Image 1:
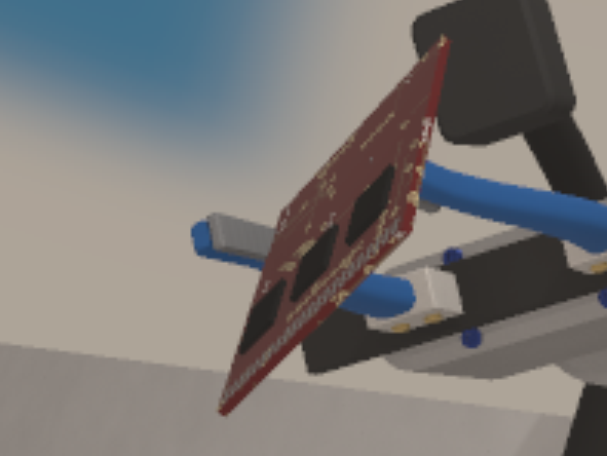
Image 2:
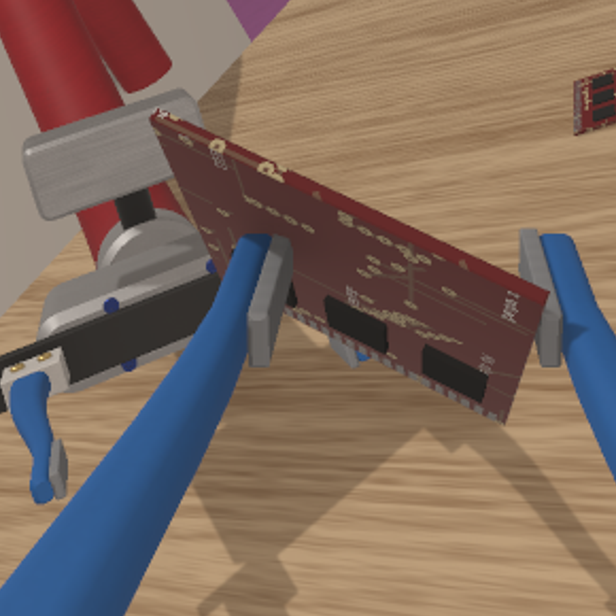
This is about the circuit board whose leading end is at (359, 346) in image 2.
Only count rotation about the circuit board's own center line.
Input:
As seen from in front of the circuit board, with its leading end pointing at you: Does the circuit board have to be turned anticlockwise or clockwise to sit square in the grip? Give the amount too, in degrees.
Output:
Clockwise, 26°

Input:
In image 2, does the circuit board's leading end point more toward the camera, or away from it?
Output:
Away
